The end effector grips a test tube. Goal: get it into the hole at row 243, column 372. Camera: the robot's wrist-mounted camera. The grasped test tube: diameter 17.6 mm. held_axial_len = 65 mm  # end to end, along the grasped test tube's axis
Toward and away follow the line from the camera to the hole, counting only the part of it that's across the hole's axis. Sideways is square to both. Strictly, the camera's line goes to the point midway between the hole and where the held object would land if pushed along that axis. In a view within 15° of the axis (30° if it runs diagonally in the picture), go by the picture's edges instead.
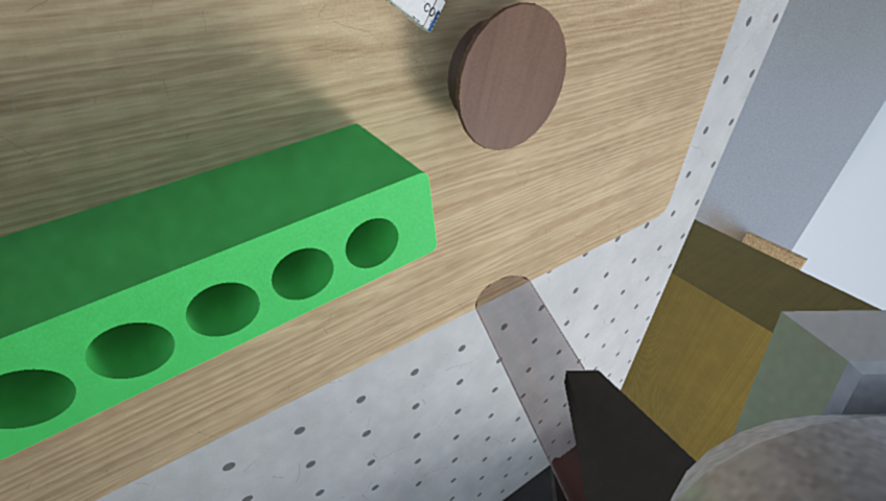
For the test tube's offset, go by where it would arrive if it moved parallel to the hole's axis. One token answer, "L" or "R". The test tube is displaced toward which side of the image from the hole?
R

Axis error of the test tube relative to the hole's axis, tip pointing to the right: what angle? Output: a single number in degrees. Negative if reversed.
17

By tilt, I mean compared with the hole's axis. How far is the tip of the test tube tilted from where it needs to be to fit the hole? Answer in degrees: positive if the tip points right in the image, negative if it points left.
+17°

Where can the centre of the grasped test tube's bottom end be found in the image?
[502, 294]

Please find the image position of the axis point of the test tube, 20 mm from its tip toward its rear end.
[534, 353]

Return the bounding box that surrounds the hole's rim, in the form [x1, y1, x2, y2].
[345, 218, 398, 268]

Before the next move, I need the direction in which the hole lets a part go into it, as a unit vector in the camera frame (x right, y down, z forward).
[-0.55, -0.50, 0.66]

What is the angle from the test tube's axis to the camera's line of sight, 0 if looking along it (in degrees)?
58

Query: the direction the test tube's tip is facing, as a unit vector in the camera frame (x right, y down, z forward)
[-0.33, -0.69, 0.64]

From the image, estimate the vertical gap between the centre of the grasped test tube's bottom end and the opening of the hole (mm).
46.1

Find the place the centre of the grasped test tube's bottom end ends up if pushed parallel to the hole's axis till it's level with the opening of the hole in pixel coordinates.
[420, 221]

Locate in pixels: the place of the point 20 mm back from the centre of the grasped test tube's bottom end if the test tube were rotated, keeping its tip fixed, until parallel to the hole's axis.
[552, 339]
